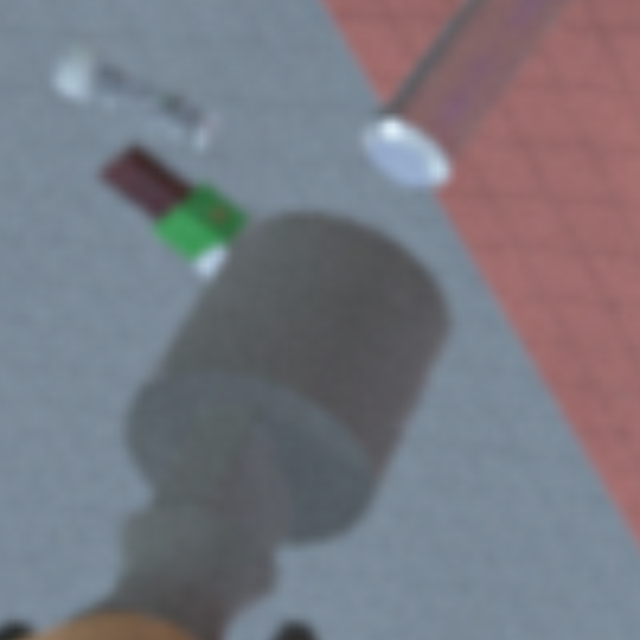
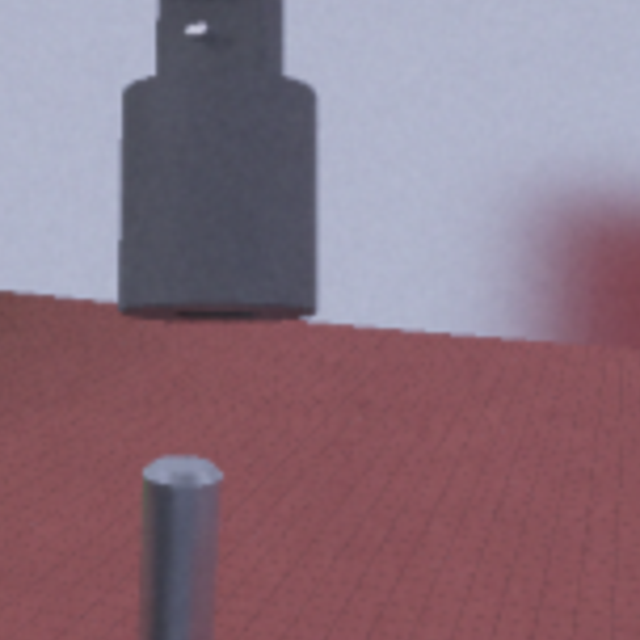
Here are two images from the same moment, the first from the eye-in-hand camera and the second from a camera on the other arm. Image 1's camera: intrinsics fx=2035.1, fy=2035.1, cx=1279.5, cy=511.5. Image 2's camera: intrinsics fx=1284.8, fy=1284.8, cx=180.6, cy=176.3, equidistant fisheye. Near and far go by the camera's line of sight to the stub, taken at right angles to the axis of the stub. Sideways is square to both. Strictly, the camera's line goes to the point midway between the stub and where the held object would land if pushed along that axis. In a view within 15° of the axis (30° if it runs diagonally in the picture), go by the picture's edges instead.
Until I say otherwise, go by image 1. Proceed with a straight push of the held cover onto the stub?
Not yet. Swing the held cover's back end 4° left and 15° away from the camera, pivoting on its leading end. Move the held cover 2.3 mm left and 1.1 mm towards the camera. Then guide it straight on.
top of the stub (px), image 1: (400, 161)
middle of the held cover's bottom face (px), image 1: (339, 298)
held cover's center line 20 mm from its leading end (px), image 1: (252, 459)
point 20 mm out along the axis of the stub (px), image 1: (280, 326)
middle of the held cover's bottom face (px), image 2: (218, 314)
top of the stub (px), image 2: (183, 464)
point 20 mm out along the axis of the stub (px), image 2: (191, 249)
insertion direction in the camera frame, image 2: [-0.04, 1.00, 0.07]
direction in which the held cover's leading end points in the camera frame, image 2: [-0.01, 0.98, -0.19]
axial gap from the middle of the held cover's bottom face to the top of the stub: 14.1 mm
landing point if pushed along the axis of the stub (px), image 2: (211, 465)
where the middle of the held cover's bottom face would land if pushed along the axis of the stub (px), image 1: (421, 184)
